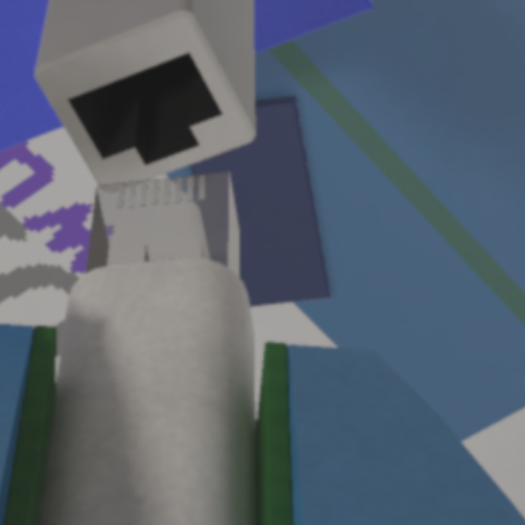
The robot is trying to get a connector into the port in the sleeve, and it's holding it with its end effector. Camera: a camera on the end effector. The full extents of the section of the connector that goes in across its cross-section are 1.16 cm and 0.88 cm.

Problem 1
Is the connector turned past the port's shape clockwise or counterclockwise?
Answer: clockwise

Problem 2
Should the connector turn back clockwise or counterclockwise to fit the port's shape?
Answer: counterclockwise

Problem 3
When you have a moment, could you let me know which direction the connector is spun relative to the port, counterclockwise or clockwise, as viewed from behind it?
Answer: Clockwise

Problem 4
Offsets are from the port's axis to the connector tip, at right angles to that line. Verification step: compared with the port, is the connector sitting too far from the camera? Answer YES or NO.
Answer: YES

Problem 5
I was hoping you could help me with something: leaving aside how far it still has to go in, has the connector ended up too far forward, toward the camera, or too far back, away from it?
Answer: back

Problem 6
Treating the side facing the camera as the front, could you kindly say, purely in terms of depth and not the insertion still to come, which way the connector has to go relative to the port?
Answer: Toward the front

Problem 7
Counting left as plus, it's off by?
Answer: -2.7 mm

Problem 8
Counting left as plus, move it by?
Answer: 2.7 mm

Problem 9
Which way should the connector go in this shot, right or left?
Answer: It should go left.
